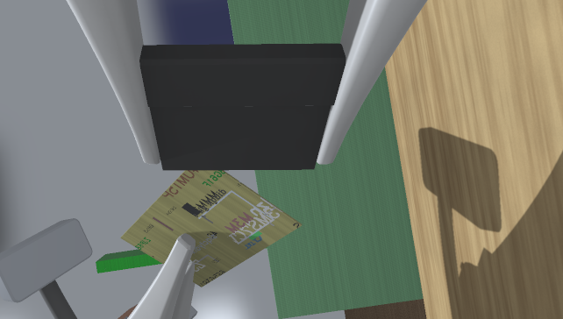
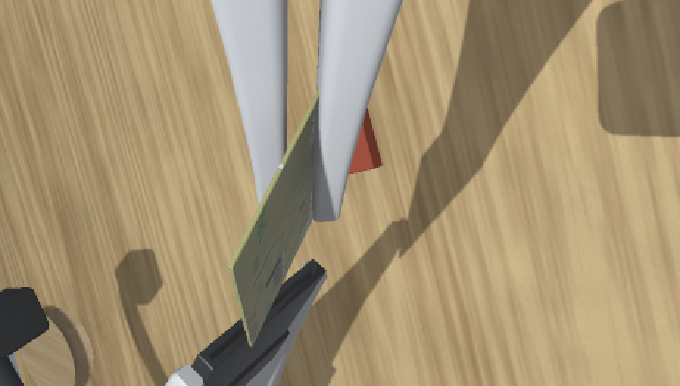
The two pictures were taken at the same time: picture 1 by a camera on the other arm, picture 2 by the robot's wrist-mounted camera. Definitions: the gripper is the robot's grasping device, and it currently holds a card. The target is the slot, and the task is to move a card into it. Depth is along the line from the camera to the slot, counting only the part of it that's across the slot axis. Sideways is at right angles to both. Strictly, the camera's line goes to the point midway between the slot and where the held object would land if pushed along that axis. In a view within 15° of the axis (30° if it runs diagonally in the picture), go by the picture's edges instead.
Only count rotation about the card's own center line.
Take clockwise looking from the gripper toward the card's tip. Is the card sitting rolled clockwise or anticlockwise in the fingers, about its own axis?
Clockwise
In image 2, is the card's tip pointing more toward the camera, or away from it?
Away
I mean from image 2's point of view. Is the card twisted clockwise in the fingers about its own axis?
Yes
